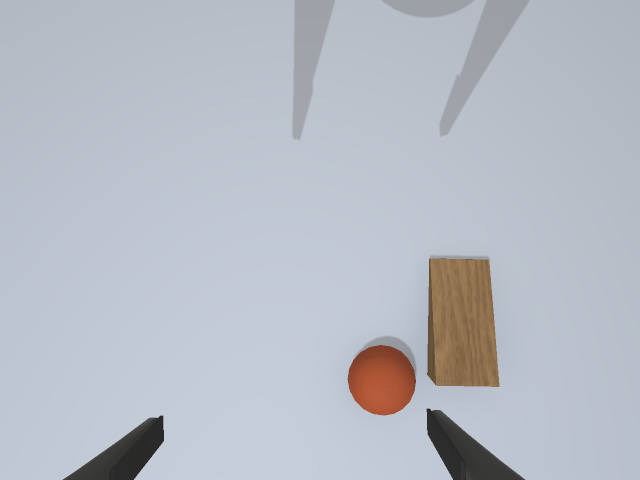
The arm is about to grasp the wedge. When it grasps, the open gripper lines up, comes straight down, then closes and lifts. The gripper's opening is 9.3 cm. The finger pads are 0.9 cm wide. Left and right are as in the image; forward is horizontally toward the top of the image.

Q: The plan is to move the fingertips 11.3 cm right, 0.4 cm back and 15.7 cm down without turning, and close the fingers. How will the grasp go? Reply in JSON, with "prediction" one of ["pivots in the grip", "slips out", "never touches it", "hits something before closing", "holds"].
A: {"prediction": "holds"}

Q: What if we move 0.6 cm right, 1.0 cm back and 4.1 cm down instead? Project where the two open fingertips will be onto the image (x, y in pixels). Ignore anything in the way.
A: [210, 409] and [414, 403]

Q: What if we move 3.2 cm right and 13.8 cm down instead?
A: [286, 336] and [420, 333]

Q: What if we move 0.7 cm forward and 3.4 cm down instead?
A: [194, 376] and [406, 371]

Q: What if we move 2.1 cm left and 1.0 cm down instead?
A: [118, 415] and [363, 409]

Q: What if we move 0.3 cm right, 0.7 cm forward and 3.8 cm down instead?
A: [203, 373] and [411, 367]

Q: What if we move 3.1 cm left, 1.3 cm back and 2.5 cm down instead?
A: [112, 432] and [336, 426]
